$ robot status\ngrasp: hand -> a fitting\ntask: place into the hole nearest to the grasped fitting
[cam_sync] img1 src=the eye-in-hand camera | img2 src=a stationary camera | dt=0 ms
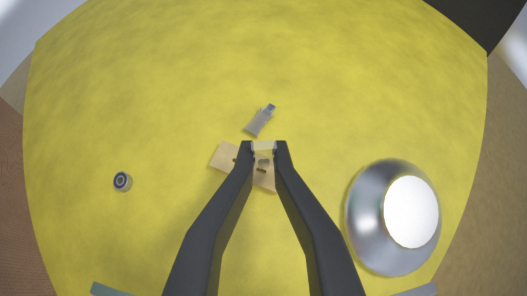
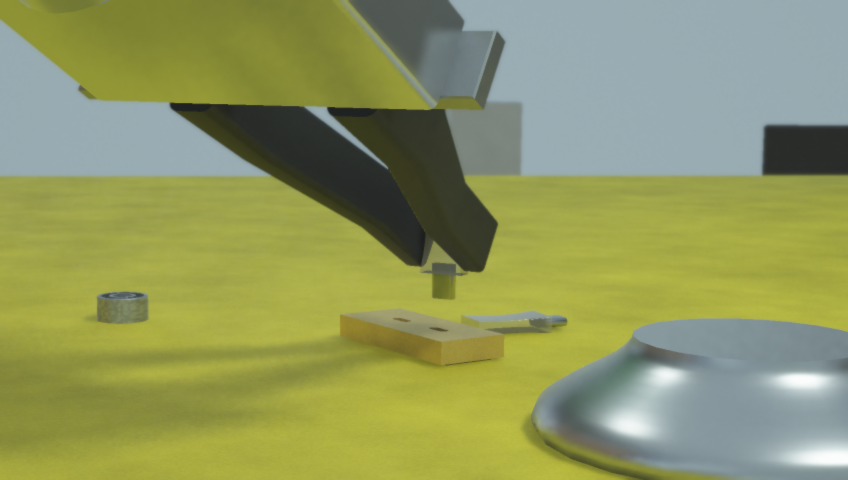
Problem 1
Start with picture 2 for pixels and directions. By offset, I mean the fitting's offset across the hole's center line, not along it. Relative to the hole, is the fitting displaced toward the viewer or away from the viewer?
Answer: Toward the viewer
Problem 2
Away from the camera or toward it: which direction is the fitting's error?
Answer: Toward the camera.
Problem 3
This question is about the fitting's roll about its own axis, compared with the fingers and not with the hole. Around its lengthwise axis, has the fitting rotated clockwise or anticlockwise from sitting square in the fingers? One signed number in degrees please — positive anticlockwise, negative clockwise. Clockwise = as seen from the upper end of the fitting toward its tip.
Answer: 6
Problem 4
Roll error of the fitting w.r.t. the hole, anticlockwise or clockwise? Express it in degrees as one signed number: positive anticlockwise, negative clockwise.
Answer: 28
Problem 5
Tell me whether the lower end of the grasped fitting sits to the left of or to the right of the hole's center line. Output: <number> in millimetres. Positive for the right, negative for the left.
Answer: 1
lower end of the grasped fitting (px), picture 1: (263, 166)
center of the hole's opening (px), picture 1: (261, 170)
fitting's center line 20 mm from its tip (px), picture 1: (263, 156)
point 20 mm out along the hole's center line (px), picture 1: (260, 161)
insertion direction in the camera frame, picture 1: [0.00, 0.42, 0.91]
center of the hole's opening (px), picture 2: (438, 329)
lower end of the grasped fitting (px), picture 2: (443, 298)
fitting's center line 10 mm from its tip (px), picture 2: (444, 267)
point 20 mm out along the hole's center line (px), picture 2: (439, 267)
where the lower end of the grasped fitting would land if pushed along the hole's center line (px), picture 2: (443, 330)
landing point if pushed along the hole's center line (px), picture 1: (263, 171)
